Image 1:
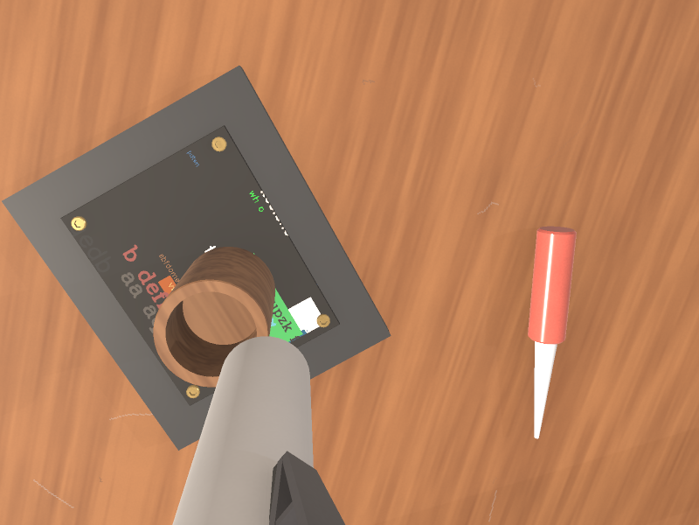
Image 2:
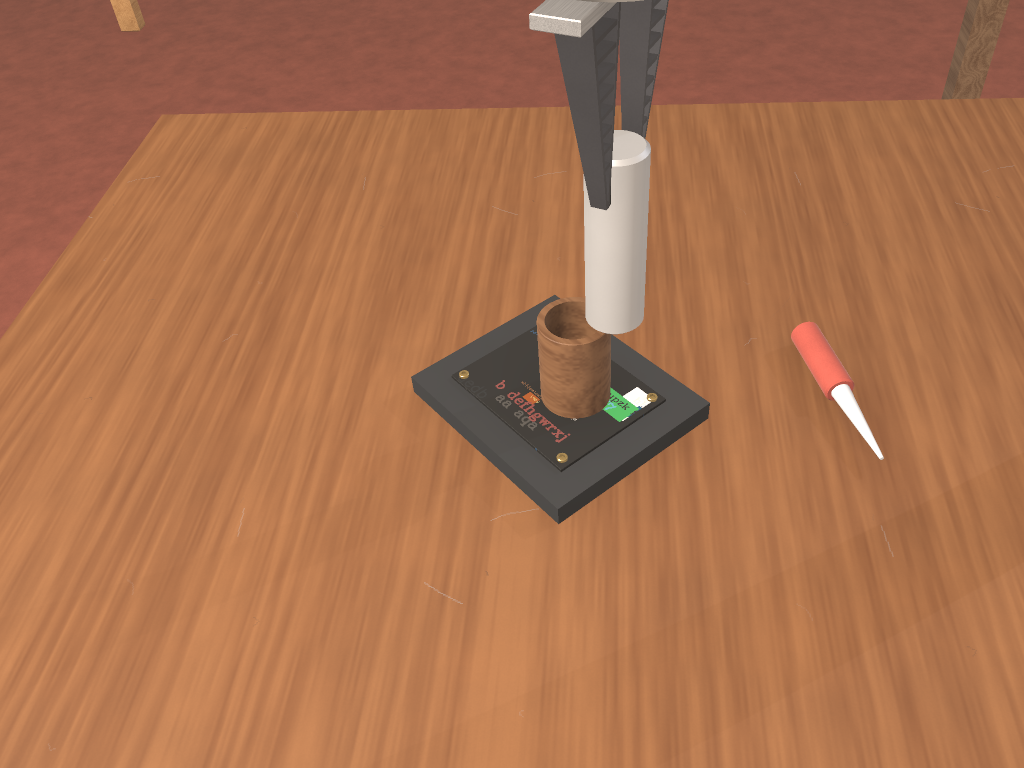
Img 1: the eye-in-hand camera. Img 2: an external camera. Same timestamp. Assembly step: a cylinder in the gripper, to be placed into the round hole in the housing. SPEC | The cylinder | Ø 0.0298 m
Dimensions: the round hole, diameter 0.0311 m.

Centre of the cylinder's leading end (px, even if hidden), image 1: (266, 375)
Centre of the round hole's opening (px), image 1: (211, 335)
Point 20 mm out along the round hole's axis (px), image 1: (202, 357)
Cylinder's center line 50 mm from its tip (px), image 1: (255, 455)
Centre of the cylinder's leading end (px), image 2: (614, 317)
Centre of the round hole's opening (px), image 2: (573, 319)
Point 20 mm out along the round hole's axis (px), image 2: (573, 290)
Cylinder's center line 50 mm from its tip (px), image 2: (615, 237)
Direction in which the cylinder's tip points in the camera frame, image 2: [0.07, 0.72, 0.69]
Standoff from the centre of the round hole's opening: 7.5 mm
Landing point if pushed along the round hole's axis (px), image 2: (614, 328)
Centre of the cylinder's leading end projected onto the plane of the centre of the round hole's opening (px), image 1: (267, 366)
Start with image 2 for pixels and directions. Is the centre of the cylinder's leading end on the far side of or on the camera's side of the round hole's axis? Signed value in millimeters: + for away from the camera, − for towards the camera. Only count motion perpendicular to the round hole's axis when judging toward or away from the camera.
-7.6
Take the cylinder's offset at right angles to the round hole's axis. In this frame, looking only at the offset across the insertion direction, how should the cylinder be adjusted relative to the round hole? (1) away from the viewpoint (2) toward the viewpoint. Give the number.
1
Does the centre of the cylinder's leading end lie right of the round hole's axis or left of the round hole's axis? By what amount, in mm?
Right, 21.1 mm
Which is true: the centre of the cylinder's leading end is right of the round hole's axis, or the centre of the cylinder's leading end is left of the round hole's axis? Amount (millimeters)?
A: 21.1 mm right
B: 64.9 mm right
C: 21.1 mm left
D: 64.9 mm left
A
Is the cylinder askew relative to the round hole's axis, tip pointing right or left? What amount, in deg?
0.0°
